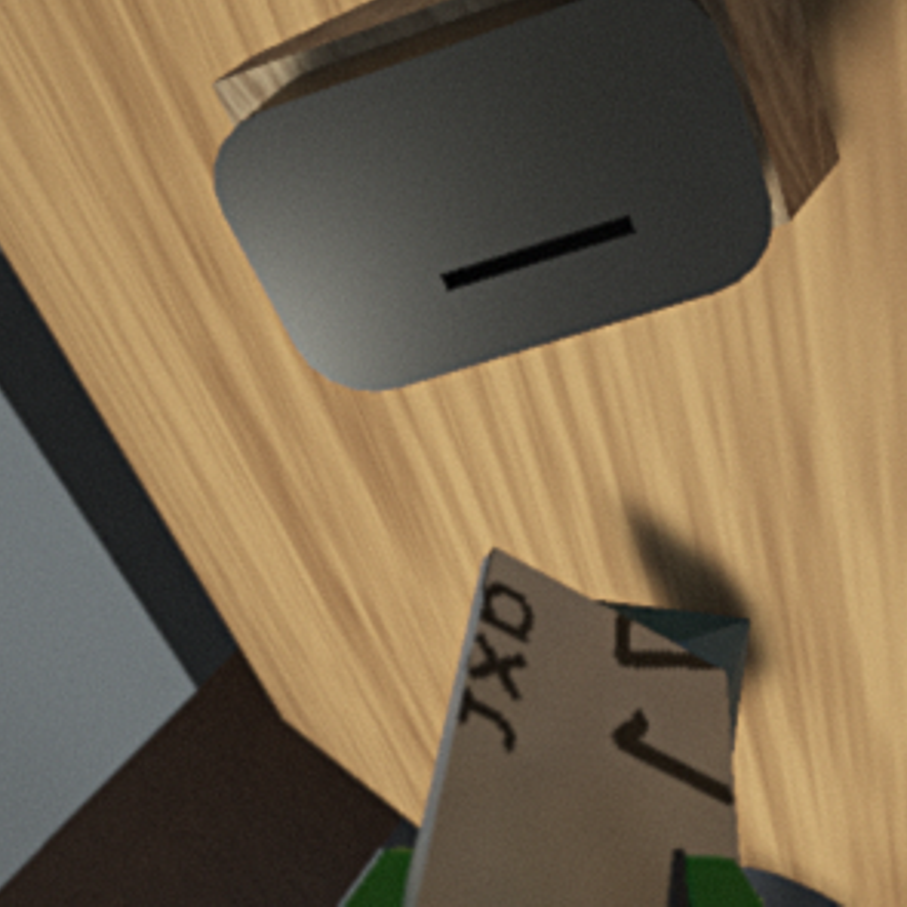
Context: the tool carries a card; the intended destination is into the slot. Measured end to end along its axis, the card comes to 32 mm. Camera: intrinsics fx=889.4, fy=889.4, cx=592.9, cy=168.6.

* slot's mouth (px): (536, 253)
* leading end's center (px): (606, 615)
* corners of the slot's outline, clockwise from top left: (439, 274), (629, 214), (636, 233), (447, 292)
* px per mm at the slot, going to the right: 8.3
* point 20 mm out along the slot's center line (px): (524, 344)
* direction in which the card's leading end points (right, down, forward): [0.07, -0.38, 0.92]
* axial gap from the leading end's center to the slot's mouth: 39 mm
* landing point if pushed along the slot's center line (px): (603, 360)

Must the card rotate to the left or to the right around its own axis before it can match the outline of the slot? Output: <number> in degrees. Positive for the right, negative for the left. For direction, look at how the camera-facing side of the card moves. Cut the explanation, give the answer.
-53

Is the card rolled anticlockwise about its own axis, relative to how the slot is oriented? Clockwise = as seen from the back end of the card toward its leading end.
no

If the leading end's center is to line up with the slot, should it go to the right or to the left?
left

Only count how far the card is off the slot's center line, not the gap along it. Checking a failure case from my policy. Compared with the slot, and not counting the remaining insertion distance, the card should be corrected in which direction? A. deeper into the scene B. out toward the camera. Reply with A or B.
B

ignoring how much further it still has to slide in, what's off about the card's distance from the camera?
it's too far

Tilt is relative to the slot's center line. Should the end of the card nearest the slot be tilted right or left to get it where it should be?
left

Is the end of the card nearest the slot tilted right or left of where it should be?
right
